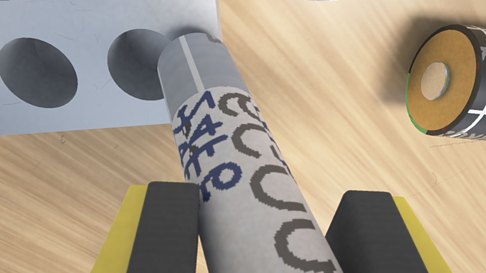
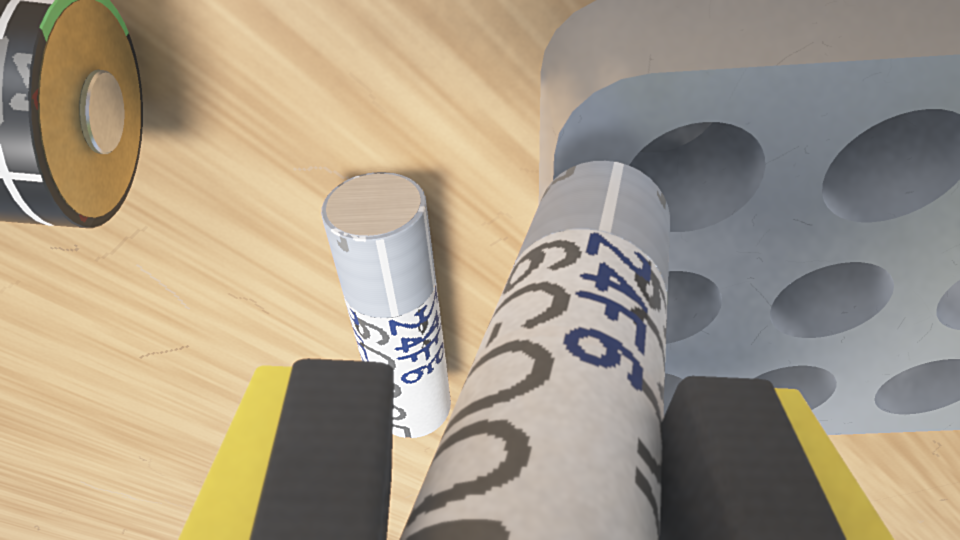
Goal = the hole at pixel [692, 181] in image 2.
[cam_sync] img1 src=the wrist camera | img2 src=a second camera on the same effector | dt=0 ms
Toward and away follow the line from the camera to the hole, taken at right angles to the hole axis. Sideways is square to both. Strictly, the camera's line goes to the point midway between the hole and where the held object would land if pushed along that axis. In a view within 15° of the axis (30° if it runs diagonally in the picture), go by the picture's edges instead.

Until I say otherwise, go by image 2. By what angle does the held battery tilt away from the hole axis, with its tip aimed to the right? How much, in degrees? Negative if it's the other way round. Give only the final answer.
9
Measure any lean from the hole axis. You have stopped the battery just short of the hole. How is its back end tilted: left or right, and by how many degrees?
Left, 9°
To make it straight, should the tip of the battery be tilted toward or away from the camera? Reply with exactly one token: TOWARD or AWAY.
TOWARD
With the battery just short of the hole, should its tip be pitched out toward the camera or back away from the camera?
Out toward the camera
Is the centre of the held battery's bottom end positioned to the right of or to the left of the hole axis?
Left
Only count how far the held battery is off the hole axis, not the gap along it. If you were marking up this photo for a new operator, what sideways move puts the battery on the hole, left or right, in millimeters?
Right, 13.3 mm
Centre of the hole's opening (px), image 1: (146, 66)
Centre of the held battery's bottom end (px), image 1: (194, 65)
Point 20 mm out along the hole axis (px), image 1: (127, 101)
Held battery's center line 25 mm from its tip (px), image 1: (221, 136)
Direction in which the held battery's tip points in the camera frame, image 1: [-0.30, -0.71, 0.64]
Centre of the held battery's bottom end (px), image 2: (602, 220)
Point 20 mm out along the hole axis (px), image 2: (731, 283)
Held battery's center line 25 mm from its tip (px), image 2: (580, 322)
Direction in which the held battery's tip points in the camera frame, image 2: [0.26, -0.51, 0.82]
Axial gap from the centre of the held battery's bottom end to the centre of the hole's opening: 5.7 mm
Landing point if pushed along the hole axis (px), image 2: (596, 194)
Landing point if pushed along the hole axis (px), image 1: (196, 57)
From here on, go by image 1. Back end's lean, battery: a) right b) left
a
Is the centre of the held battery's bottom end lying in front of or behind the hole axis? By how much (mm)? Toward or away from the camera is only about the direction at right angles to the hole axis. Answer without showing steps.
8.0 mm in front
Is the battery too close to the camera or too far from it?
Too close
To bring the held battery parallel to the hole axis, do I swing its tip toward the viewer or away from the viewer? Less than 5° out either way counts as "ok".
Away
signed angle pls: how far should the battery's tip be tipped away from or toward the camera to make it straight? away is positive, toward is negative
+6°
